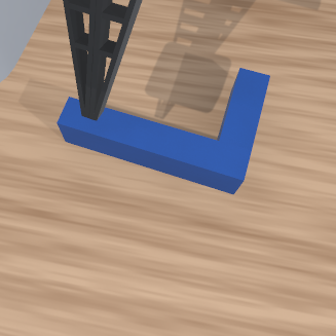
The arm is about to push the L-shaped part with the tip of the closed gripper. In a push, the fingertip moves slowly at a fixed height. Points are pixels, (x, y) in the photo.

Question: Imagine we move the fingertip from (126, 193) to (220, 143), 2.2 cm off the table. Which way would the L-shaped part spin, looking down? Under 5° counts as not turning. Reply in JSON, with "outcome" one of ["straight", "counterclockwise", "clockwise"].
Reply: {"outcome": "counterclockwise"}
